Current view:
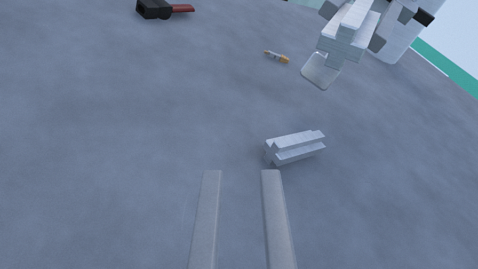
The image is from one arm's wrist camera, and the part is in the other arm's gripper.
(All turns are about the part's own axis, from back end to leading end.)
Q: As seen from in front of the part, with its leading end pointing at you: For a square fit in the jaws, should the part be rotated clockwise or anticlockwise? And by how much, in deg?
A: Clockwise, 15°

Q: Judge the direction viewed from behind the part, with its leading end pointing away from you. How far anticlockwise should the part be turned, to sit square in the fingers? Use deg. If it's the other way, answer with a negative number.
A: 15

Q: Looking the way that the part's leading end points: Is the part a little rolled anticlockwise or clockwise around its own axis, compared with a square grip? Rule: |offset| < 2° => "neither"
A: Clockwise
